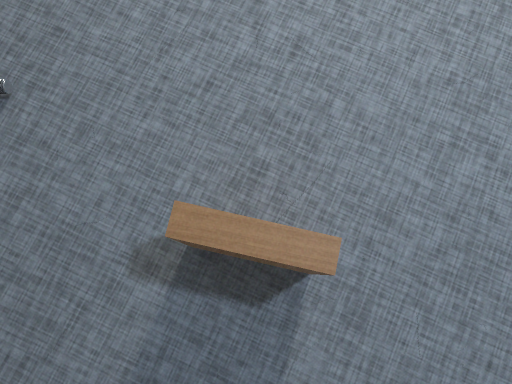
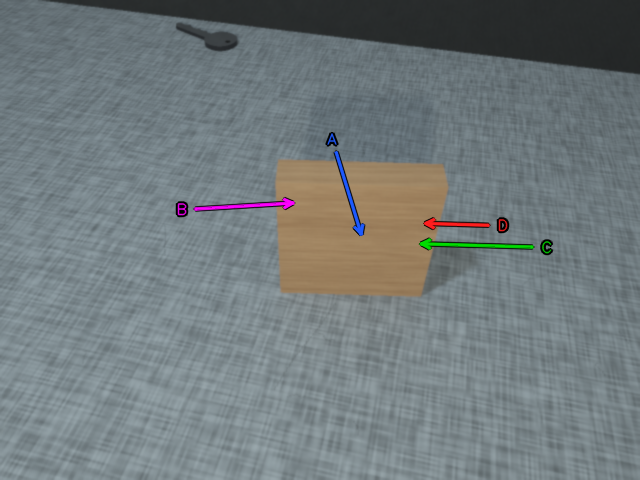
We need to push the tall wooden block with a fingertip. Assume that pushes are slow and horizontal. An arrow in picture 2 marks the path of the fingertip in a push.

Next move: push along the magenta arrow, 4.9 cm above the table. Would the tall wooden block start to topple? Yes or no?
No

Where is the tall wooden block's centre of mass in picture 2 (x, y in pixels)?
[355, 233]
